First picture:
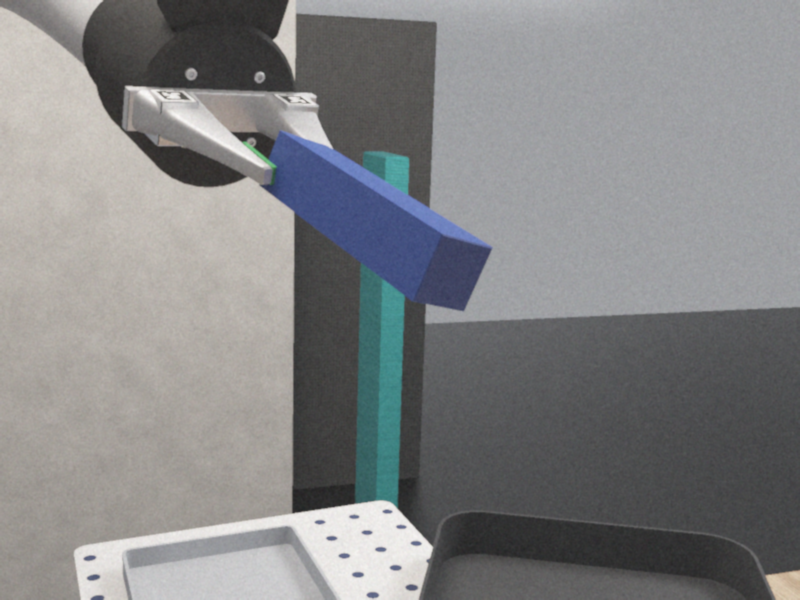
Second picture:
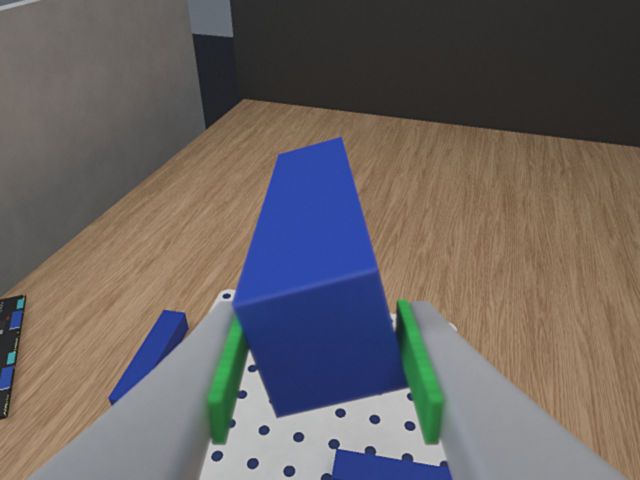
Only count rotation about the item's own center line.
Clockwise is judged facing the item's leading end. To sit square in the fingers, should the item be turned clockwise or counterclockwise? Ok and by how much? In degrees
16° counterclockwise

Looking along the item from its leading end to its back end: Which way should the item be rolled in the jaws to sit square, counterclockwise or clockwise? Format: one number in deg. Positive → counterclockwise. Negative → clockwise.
+16

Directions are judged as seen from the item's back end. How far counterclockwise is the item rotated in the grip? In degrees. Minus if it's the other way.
+16

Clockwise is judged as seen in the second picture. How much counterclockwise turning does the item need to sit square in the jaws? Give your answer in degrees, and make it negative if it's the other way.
-16
